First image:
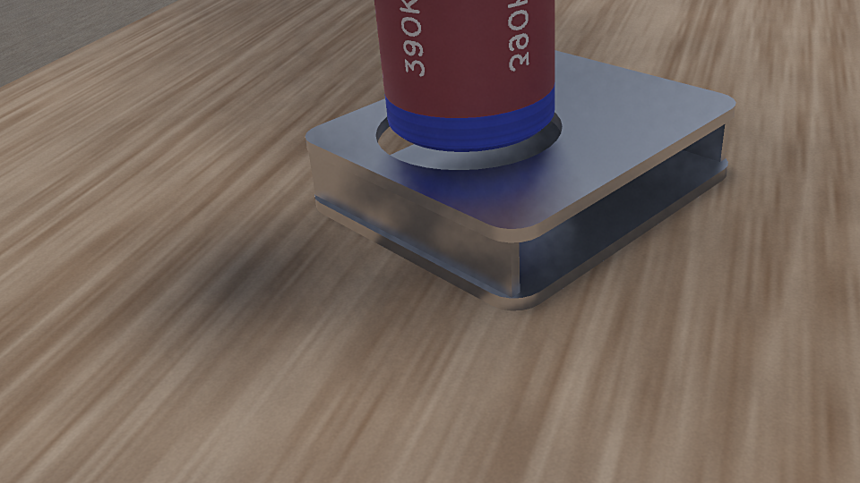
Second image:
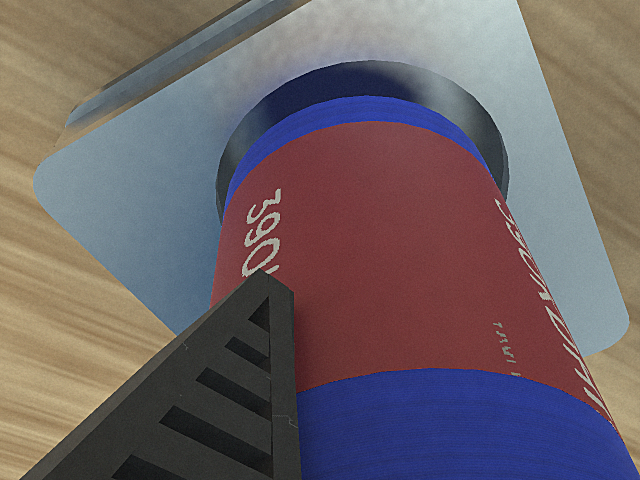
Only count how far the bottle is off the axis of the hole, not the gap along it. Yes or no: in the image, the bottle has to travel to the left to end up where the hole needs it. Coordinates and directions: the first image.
Yes

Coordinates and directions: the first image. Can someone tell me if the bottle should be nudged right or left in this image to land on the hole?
It should be nudged left.

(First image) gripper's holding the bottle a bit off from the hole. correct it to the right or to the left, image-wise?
to the left

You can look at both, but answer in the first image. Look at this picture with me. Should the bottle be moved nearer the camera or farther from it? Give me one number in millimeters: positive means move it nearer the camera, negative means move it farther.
-0.9 mm

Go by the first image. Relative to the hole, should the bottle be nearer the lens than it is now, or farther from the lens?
Farther
